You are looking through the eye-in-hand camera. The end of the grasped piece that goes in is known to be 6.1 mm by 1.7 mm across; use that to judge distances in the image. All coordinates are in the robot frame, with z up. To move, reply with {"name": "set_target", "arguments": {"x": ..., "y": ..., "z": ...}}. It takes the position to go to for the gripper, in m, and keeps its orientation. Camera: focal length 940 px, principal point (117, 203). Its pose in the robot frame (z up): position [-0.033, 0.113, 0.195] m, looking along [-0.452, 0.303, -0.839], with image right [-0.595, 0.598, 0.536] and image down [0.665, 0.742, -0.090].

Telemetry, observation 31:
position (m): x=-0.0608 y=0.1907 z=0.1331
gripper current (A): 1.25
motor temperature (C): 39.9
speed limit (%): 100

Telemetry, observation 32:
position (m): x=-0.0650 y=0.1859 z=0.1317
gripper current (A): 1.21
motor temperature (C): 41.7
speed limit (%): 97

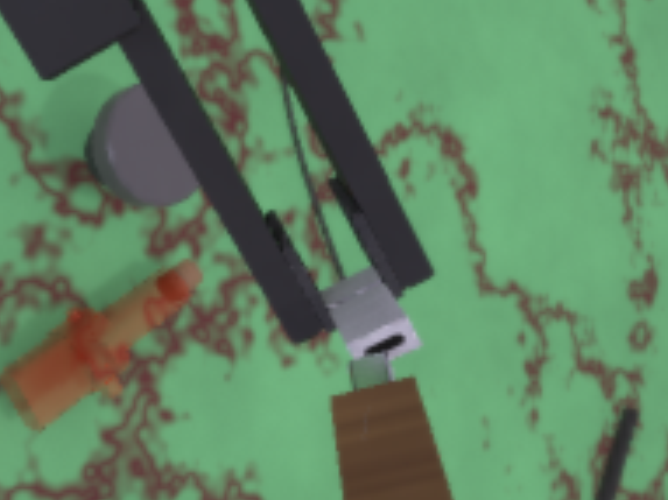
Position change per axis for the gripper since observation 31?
x=-0.0042 y=-0.0048 z=-0.0014

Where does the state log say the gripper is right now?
x=-0.0650 y=0.1859 z=0.1317

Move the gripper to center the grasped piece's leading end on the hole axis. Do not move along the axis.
{"name": "set_target", "arguments": {"x": -0.0673, "y": 0.1865, "z": 0.1337}}
